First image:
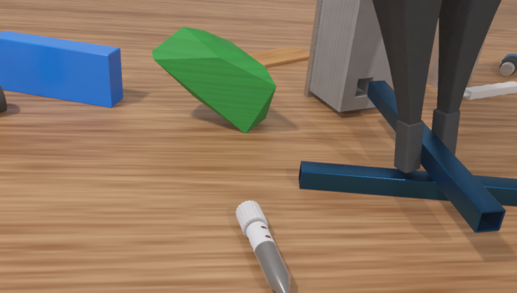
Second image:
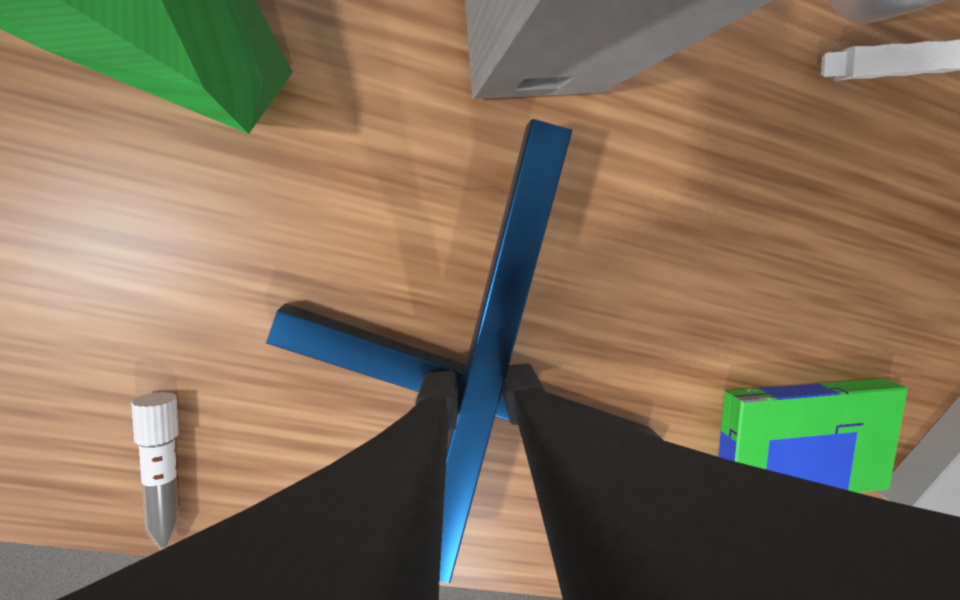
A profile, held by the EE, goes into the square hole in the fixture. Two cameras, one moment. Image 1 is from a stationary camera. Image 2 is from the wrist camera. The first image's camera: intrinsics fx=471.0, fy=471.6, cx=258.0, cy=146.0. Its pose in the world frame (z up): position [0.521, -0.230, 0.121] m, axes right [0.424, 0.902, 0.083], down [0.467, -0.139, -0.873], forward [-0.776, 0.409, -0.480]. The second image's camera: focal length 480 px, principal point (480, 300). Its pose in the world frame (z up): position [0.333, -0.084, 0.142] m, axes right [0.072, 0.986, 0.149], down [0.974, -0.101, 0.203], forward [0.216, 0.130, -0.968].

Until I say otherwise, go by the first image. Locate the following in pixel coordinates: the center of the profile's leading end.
(376, 88)

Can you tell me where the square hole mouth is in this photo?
(364, 87)

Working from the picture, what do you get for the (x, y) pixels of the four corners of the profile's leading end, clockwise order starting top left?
(368, 81), (385, 80), (383, 95), (366, 96)

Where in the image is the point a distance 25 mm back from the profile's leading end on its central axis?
(391, 106)

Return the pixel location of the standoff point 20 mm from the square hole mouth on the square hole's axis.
(385, 100)

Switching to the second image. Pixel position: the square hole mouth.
(543, 83)

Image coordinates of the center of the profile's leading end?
(548, 127)

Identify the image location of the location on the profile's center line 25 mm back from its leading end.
(522, 228)

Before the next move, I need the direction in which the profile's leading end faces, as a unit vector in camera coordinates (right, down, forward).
[0.24, -0.95, -0.17]

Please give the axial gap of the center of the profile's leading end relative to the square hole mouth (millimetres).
10.6

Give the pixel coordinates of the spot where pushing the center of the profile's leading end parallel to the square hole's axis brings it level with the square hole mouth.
(546, 80)

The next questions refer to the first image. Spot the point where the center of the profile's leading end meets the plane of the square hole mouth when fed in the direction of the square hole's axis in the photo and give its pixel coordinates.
(365, 82)

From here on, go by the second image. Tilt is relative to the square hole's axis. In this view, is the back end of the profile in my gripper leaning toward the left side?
Yes

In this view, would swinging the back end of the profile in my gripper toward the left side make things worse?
Yes

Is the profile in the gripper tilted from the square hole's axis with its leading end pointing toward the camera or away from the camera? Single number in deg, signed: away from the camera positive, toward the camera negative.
5

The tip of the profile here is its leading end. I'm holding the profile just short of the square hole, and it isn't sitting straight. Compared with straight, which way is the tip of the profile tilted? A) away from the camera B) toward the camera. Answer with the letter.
A

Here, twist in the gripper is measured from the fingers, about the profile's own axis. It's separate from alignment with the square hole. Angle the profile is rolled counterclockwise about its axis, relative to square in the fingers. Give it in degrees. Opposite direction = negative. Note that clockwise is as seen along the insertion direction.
-2

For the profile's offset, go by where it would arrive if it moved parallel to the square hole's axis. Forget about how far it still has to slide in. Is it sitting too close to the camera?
Yes
